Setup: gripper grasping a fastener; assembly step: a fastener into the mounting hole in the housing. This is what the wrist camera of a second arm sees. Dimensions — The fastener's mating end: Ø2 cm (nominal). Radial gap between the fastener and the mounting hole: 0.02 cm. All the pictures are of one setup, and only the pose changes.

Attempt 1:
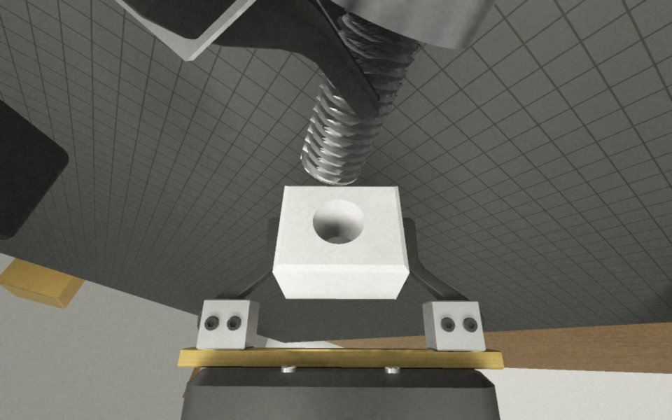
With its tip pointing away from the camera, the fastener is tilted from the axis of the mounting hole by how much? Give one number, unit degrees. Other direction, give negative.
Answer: -8.2

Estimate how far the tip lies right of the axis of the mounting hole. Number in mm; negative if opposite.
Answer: -2.4
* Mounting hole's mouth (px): (338, 220)
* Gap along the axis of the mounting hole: 27.3 mm

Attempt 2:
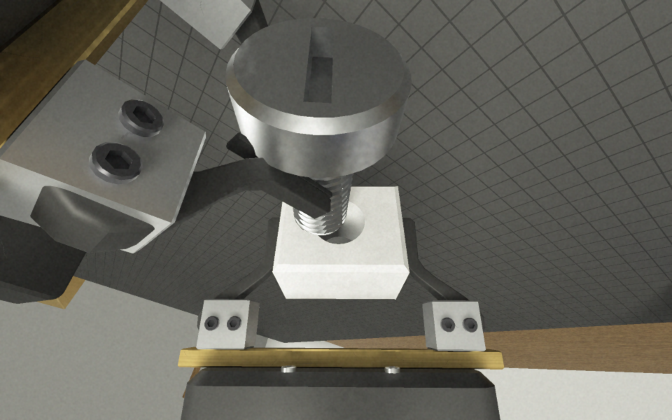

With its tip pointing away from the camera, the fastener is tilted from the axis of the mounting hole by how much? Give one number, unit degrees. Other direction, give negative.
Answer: +2.0

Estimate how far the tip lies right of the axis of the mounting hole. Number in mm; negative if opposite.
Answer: -6.7
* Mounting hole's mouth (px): (338, 220)
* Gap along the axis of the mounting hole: 6.2 mm
